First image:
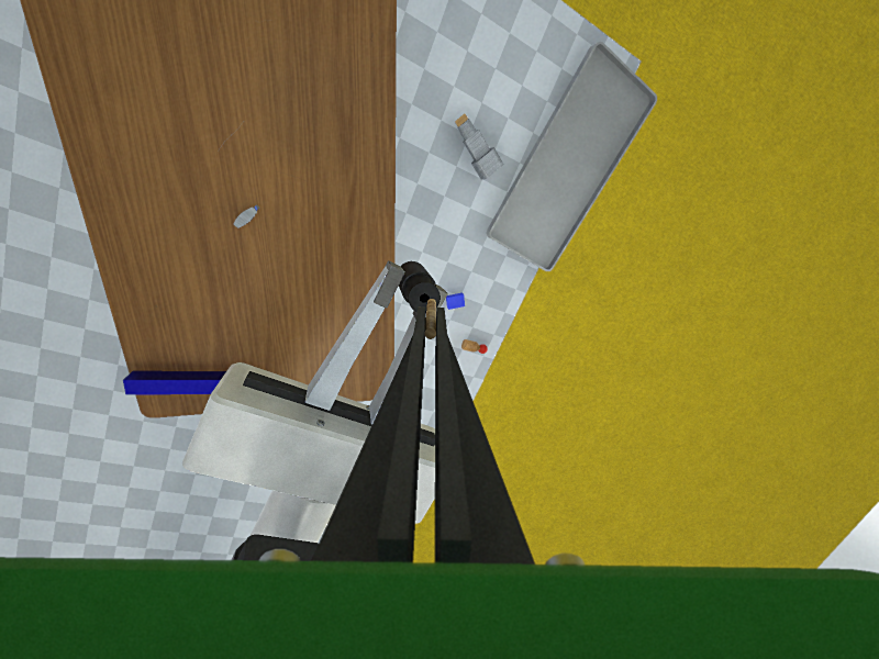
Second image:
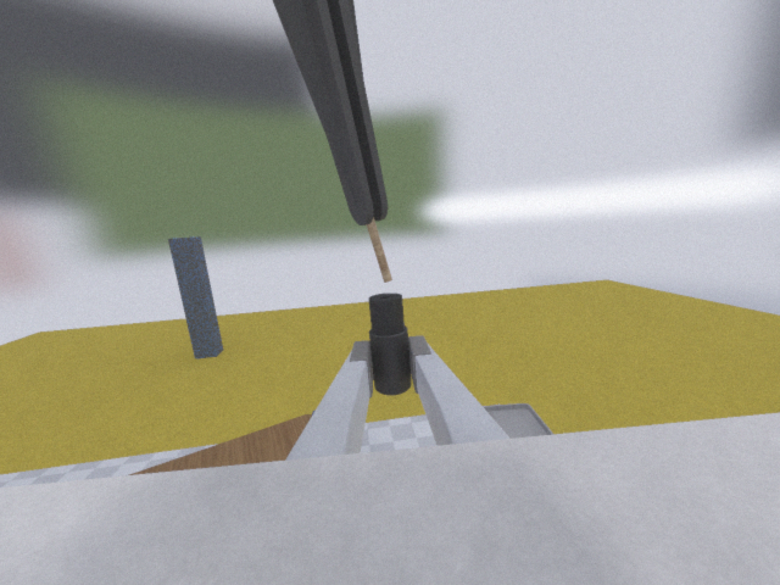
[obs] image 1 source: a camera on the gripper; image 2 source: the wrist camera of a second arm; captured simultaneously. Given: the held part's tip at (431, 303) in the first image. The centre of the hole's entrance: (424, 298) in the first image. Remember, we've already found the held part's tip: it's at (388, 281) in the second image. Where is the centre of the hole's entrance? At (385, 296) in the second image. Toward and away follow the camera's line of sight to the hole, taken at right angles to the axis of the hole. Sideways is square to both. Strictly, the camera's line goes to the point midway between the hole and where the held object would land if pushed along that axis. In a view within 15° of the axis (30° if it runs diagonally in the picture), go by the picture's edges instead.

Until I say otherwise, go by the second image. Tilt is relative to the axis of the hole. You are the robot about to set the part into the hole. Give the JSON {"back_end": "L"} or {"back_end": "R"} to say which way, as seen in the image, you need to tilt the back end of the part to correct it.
{"back_end": "R"}
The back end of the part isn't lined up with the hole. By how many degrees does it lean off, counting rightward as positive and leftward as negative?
-12°
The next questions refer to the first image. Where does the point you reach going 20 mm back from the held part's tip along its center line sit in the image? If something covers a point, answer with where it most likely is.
(431, 313)
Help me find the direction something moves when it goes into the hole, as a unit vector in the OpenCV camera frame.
[-0.21, -0.36, 0.91]
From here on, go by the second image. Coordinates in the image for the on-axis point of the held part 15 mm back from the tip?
(379, 252)
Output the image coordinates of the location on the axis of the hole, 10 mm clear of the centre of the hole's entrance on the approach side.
(383, 277)
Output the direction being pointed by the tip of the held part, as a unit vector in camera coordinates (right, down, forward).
[0.28, 0.92, 0.26]
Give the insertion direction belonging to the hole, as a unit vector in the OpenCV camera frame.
[0.08, 0.97, 0.23]
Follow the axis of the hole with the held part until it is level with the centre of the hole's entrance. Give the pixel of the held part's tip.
(389, 296)
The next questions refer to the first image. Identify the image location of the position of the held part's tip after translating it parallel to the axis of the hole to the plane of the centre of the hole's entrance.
(428, 298)
